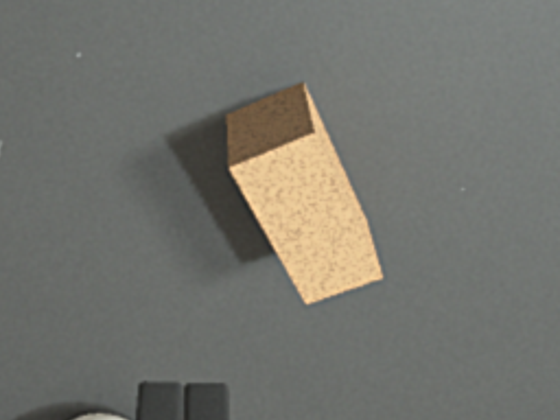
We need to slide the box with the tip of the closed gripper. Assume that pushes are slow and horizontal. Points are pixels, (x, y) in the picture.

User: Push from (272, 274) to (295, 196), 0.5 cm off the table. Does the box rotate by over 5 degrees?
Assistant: Yes.
